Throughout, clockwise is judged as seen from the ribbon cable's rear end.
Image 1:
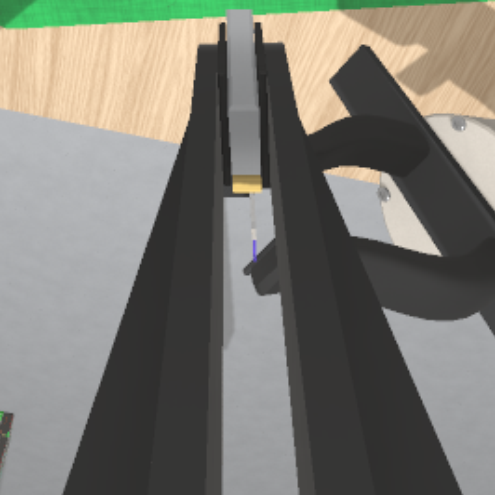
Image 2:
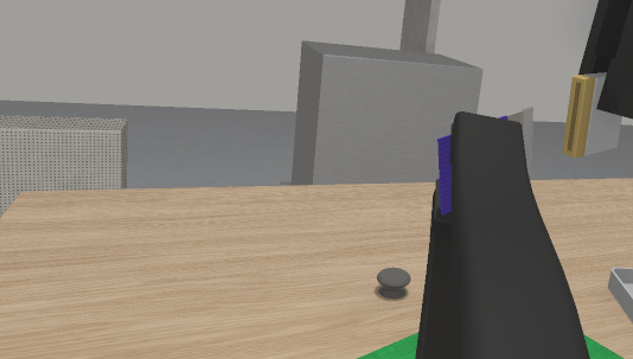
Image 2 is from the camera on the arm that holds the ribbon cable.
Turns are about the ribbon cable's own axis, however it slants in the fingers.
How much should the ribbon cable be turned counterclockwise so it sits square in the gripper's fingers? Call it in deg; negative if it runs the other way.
-22

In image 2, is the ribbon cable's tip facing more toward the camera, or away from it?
away
